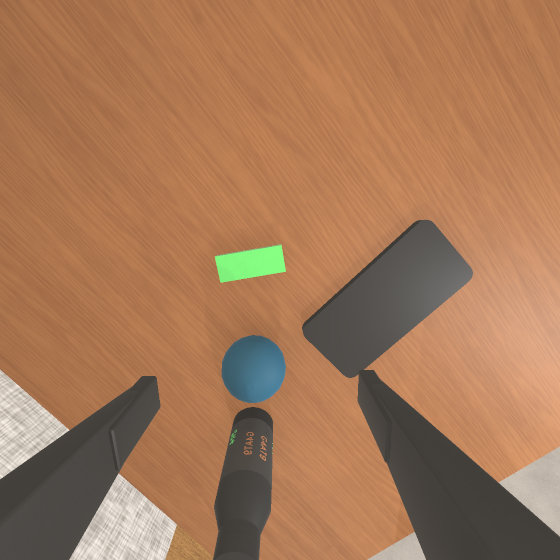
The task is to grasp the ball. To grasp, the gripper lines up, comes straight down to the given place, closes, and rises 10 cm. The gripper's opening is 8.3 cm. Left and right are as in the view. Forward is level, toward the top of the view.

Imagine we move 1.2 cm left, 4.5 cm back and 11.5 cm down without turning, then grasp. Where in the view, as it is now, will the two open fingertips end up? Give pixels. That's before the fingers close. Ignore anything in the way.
(209, 356) and (302, 353)

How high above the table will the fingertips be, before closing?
1.7 cm

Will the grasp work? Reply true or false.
true
